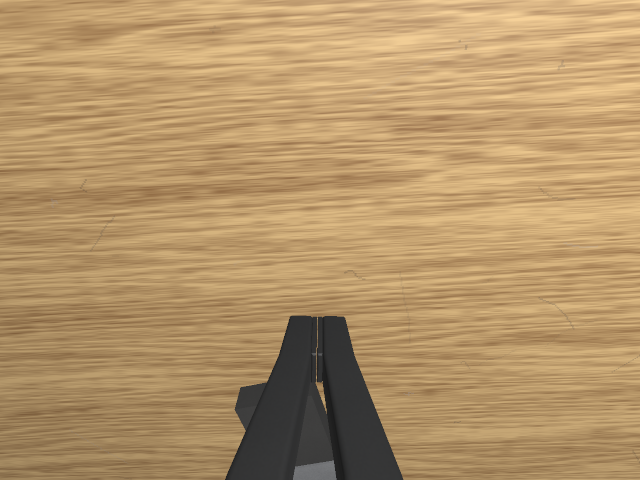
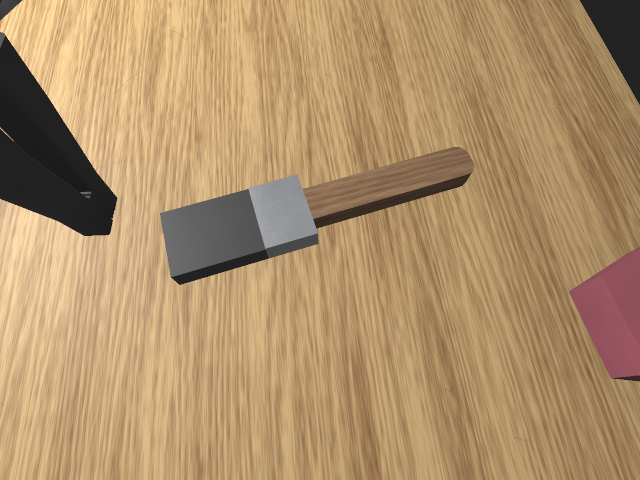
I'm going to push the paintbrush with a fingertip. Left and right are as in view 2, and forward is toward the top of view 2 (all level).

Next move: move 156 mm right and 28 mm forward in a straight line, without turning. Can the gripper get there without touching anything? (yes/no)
no
